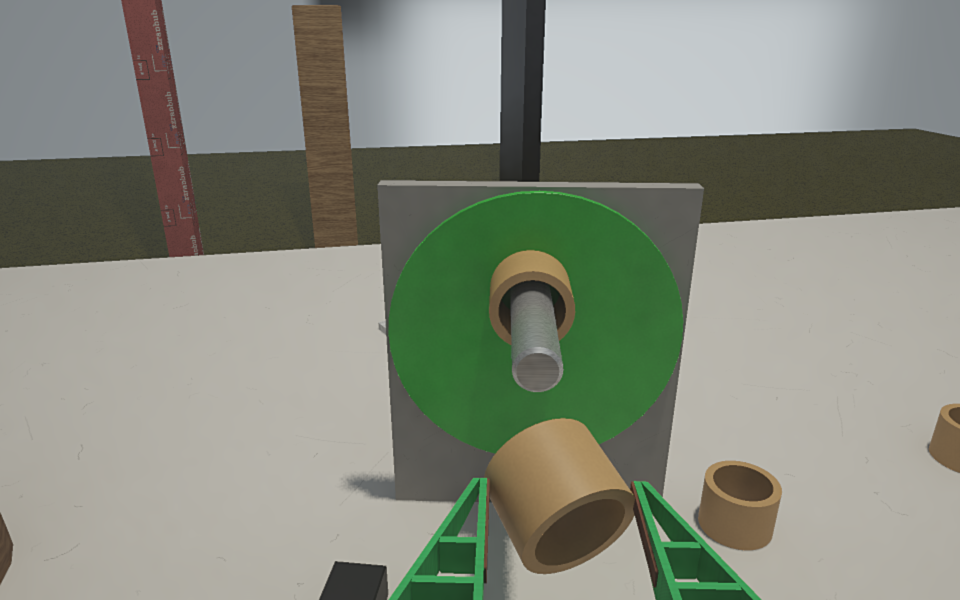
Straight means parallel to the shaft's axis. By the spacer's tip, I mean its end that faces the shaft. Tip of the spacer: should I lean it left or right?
Right.

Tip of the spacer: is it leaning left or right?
Left.

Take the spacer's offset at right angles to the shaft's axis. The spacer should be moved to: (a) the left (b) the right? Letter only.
b

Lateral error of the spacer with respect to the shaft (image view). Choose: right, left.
Left

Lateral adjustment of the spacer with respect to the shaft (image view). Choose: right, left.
Right

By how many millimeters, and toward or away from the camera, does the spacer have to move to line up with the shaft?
8.1 mm toward the camera.

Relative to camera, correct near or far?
Near

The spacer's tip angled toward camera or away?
toward

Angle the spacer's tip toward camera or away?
away
